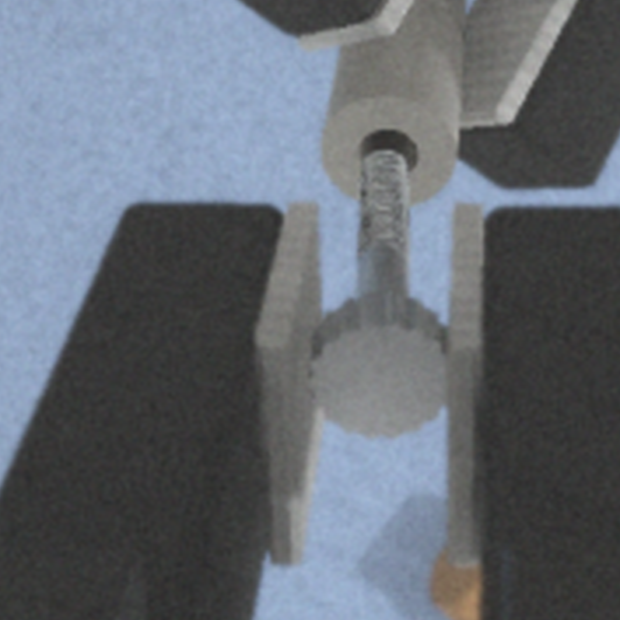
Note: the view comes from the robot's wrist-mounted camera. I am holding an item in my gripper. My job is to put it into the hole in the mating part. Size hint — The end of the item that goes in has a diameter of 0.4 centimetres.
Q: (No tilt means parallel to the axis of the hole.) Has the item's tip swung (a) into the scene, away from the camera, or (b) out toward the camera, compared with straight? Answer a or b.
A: a
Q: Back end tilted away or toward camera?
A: toward
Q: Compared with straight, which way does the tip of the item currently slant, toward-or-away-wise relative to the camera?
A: Away from the camera
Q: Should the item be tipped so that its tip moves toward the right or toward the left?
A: Its tip should move toward the right.
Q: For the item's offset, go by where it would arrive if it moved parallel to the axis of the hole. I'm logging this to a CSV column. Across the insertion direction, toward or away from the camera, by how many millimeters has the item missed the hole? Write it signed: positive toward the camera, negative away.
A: 1.9
